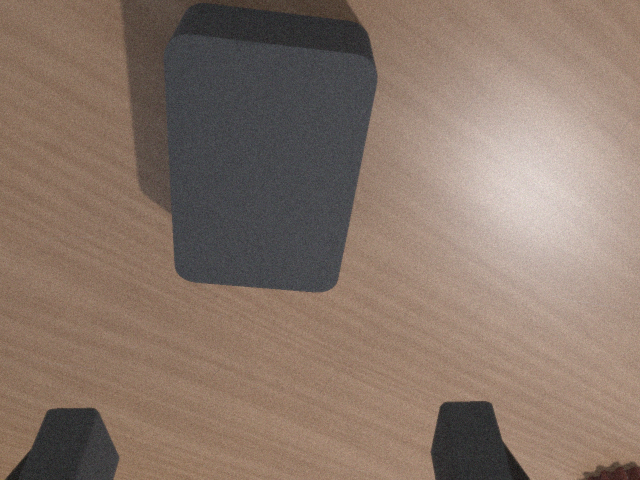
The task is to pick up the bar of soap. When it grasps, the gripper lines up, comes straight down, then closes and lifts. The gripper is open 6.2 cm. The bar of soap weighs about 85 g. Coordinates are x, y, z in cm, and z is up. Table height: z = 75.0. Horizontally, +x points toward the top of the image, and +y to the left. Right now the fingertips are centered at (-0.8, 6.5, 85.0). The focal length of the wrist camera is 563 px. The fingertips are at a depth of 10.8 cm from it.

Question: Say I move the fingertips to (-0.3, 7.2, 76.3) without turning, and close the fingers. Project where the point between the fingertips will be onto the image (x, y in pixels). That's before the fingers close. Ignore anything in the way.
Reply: (265, 165)

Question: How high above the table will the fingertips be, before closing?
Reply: 1.3 cm

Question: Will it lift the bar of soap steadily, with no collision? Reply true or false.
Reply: true

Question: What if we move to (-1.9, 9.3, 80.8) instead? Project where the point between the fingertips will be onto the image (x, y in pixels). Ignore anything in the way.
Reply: (176, 313)

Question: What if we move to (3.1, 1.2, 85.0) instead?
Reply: (612, 283)

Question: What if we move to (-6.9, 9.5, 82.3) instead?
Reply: (186, 463)

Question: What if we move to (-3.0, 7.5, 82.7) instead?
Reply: (241, 398)

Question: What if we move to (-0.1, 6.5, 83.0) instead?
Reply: (276, 327)

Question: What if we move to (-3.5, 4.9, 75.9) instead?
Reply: (336, 240)

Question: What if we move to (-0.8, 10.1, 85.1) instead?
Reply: (83, 435)

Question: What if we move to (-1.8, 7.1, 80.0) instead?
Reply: (261, 285)
